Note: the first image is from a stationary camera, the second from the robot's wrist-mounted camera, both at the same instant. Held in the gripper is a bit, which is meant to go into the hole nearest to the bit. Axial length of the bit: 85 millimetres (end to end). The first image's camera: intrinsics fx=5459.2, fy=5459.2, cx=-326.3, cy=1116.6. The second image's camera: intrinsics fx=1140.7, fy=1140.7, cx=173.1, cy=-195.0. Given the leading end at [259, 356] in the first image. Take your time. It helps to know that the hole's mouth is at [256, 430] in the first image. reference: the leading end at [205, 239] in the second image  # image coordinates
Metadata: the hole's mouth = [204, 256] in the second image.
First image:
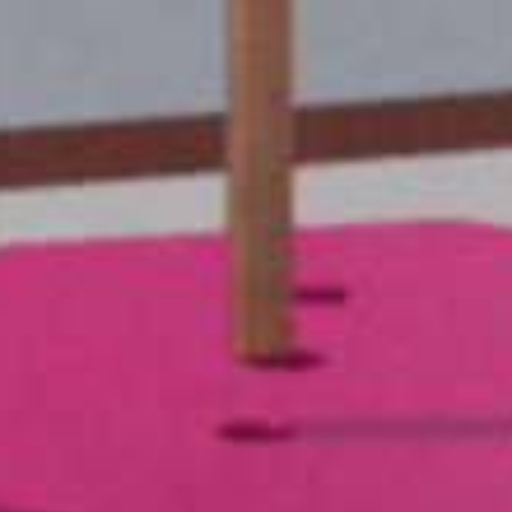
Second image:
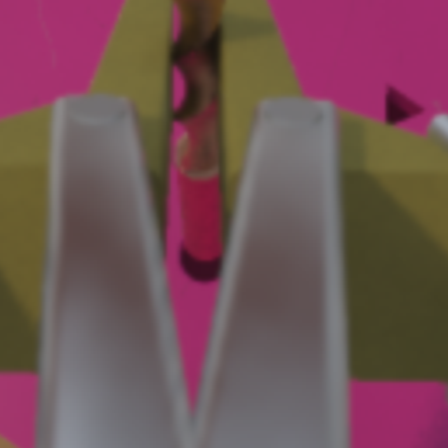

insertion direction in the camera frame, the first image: [0.01, 0.92, 0.38]
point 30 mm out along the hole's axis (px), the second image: [206, 212]
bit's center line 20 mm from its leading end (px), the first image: [259, 156]
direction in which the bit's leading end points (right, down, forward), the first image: [0.03, 0.95, 0.31]
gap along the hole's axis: 7.4 mm
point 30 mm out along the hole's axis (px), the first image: [265, 135]
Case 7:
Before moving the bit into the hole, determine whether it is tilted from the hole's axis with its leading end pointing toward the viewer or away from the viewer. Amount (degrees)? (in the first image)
4° toward
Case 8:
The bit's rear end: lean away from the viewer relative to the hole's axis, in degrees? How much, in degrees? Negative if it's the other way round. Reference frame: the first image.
4
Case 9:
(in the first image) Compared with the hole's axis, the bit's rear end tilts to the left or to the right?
left
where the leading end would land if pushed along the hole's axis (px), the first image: [257, 428]
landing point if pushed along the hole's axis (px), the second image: [204, 248]
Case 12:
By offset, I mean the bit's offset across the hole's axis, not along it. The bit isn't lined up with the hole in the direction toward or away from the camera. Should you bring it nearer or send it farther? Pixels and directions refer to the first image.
Nearer
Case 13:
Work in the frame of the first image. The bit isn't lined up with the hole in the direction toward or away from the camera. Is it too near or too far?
Too far
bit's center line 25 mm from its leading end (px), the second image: [202, 185]
